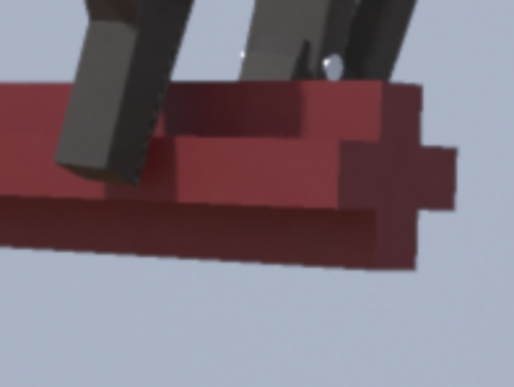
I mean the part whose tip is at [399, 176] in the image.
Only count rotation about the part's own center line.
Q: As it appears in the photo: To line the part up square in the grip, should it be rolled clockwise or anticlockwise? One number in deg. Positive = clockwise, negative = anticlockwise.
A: 18.0
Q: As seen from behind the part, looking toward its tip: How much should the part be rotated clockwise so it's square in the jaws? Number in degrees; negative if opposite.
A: -18.0
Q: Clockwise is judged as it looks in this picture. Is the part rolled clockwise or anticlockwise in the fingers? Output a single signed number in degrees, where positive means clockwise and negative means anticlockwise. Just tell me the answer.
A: -18.0
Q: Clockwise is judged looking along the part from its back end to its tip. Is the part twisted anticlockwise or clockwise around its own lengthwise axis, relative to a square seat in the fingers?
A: Clockwise
